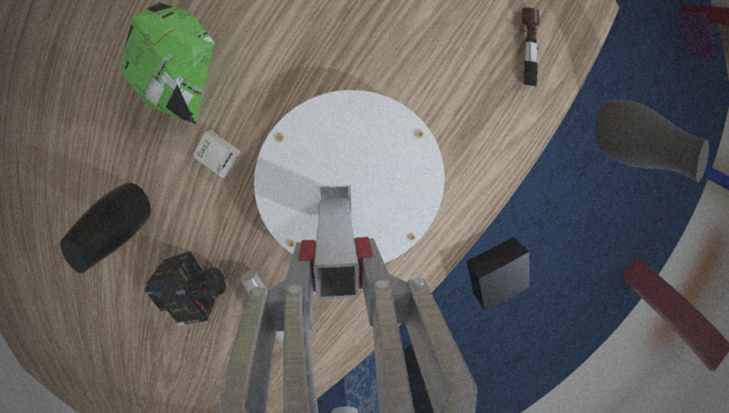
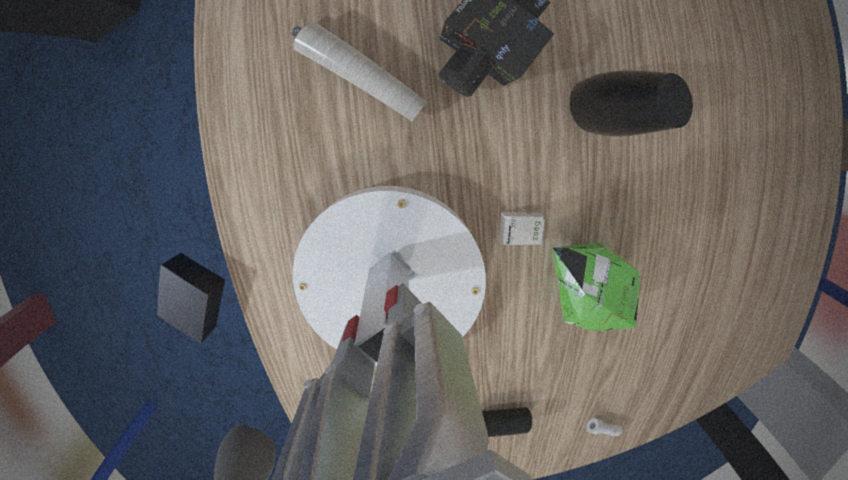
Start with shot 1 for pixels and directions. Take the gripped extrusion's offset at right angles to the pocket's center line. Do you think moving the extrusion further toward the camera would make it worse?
No
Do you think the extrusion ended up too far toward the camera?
No
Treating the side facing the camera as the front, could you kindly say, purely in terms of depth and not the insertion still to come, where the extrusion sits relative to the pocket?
Behind it
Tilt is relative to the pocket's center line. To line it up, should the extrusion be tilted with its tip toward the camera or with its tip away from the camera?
Tilt it 2.4° with its tip toward the camera.
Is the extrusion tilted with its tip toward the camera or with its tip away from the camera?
It's tilted 2.4° with its tip away from the camera.
